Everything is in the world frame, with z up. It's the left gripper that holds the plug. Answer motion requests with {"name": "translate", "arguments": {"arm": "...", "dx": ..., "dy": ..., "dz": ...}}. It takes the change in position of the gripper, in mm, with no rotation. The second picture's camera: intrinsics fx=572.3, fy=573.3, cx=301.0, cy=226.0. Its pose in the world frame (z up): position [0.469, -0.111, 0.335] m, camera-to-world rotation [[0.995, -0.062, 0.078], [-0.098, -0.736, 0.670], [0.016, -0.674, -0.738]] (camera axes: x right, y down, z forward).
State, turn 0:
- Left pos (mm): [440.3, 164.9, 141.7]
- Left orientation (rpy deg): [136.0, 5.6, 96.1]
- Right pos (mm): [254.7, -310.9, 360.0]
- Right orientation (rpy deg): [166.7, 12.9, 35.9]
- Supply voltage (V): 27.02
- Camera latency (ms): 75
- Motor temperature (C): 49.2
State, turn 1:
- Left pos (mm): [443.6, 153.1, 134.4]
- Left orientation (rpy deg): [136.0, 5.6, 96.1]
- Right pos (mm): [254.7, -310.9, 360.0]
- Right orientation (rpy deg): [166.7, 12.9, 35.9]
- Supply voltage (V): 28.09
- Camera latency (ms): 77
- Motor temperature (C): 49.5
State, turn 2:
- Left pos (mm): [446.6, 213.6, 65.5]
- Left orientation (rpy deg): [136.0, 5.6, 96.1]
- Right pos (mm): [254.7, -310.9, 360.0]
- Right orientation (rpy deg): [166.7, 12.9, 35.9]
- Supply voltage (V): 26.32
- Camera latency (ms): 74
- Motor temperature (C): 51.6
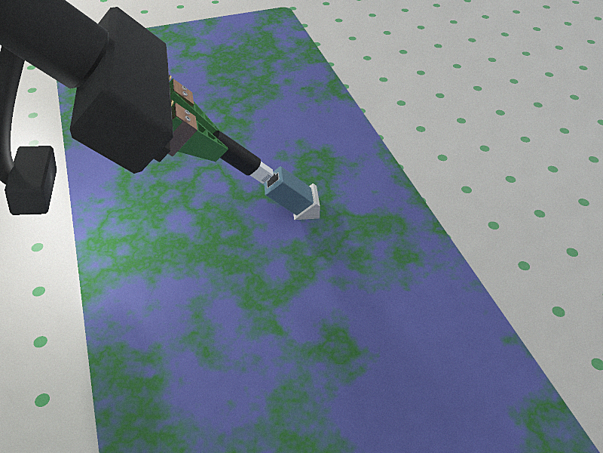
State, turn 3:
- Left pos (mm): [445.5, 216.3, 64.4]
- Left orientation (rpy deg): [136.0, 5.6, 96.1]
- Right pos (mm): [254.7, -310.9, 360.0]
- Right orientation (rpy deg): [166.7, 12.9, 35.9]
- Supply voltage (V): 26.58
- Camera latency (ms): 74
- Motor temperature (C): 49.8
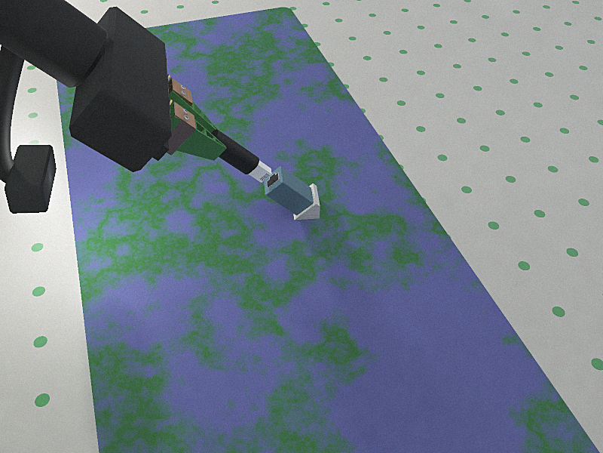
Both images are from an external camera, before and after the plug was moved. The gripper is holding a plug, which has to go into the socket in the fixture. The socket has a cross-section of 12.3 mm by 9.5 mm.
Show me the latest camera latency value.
74 ms
